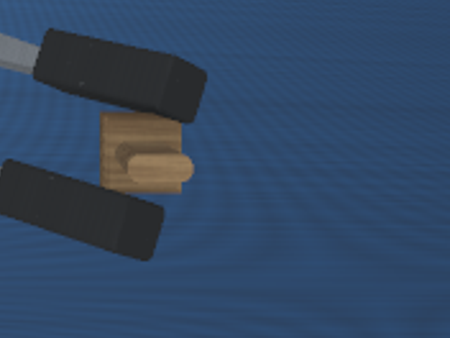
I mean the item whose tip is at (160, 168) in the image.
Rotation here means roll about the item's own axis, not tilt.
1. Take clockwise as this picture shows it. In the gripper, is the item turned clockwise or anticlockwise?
Anticlockwise
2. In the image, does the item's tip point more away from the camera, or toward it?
Toward
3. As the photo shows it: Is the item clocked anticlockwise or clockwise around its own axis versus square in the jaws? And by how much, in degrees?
Anticlockwise, 18 degrees
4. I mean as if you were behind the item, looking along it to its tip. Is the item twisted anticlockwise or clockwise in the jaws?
Clockwise
